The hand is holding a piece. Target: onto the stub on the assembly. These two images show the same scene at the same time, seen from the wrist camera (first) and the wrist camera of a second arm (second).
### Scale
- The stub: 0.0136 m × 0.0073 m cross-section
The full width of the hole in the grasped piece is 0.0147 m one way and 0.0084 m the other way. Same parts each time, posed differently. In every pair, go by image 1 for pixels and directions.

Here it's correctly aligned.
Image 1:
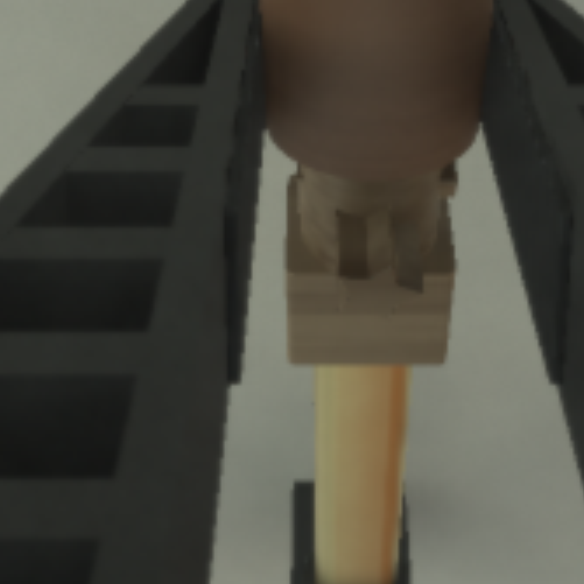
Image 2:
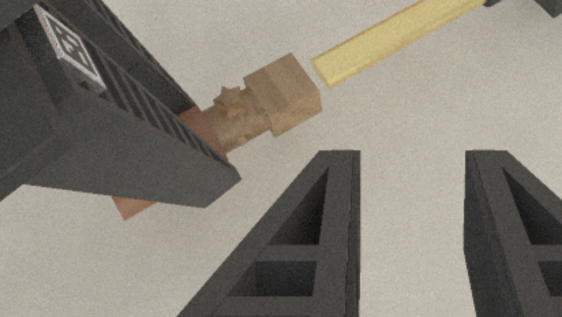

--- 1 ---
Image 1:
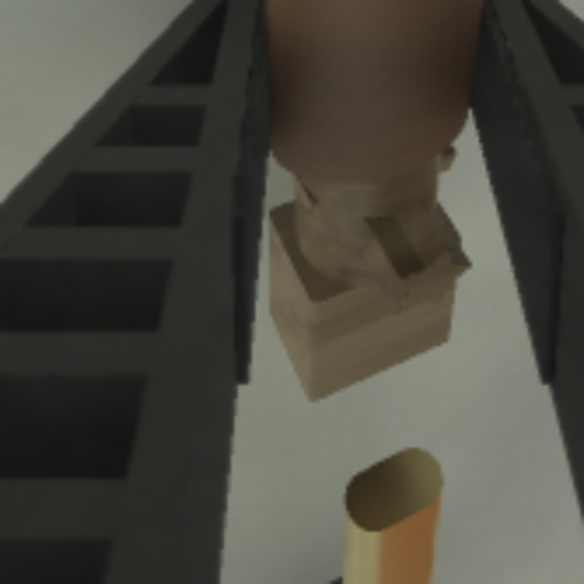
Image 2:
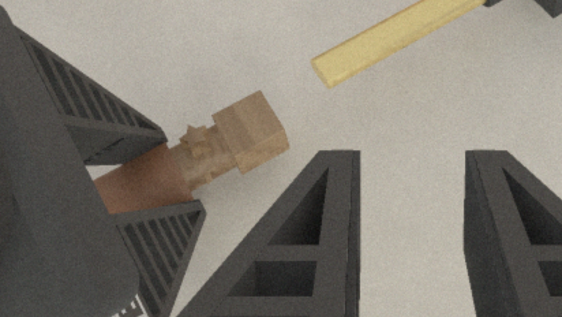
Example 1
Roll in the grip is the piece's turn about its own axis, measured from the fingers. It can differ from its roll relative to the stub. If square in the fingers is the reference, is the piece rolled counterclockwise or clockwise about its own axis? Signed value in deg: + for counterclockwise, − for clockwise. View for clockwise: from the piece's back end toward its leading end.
25

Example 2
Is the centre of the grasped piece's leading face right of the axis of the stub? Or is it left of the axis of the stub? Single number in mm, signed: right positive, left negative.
-5.7

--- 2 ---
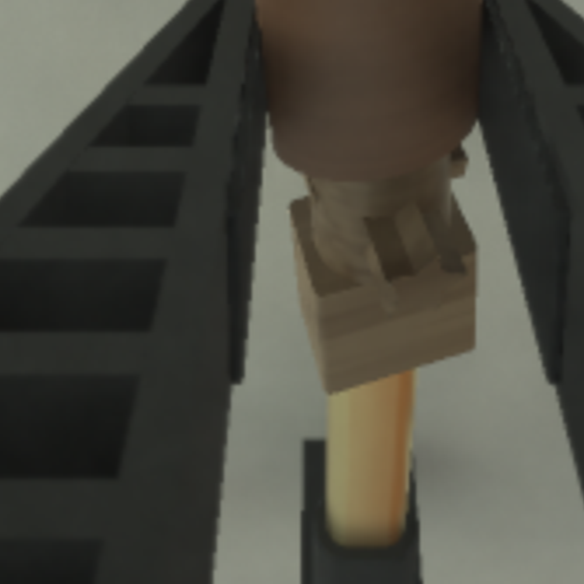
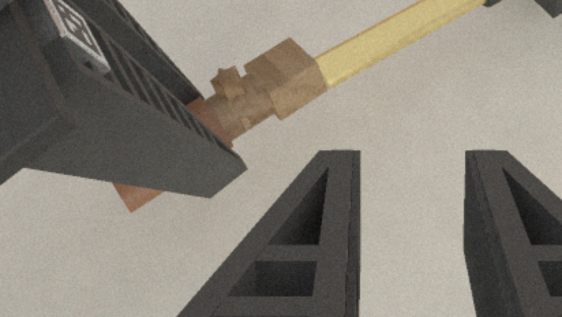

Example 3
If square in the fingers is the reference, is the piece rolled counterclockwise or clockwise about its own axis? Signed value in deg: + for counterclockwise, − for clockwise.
15

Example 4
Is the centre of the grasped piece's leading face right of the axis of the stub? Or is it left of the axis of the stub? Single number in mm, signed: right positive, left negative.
1.4

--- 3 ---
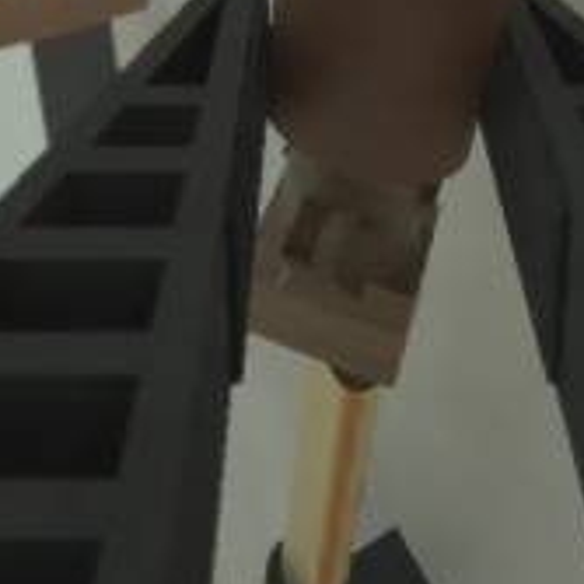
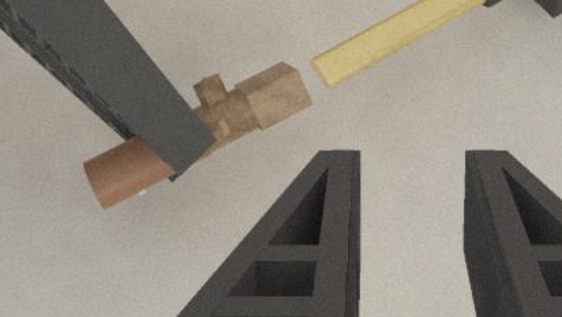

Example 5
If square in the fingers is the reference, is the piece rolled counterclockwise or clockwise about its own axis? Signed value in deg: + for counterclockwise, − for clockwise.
-19

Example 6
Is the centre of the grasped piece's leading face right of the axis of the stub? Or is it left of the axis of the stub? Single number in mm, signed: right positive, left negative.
-2.0
